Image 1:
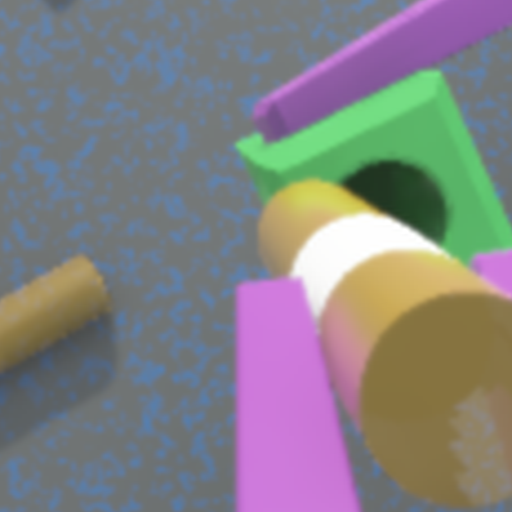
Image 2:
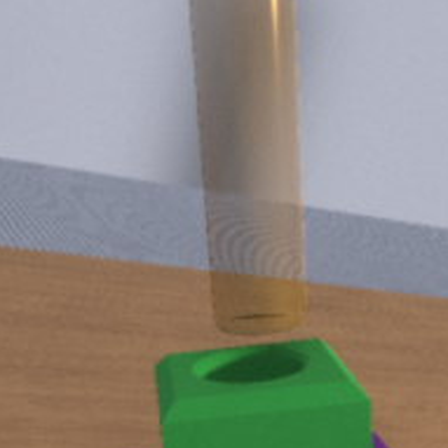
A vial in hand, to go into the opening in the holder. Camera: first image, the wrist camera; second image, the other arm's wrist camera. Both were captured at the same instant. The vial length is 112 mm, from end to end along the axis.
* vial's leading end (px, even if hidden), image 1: (312, 236)
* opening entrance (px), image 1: (389, 221)
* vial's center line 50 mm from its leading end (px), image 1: (357, 283)
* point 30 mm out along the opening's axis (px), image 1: (424, 243)
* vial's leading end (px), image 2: (260, 324)
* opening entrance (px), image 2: (250, 364)
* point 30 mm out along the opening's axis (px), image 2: (236, 143)
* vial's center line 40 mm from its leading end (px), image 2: (243, 33)
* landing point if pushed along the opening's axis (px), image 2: (261, 343)
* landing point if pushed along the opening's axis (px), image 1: (310, 234)
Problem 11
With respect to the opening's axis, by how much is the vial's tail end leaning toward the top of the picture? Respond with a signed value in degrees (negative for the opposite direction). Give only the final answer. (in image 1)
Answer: 0
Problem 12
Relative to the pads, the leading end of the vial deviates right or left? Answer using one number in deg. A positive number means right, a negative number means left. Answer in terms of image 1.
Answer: 0
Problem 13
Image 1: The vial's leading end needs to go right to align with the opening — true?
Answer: yes
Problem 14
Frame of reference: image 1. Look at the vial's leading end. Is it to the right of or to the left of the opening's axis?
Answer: left
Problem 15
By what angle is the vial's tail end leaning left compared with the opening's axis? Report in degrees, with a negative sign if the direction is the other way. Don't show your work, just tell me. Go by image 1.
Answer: 0
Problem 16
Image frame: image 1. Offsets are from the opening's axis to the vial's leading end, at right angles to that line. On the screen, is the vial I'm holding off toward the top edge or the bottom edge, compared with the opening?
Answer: bottom
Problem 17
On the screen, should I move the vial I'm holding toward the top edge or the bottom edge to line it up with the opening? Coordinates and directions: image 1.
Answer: top
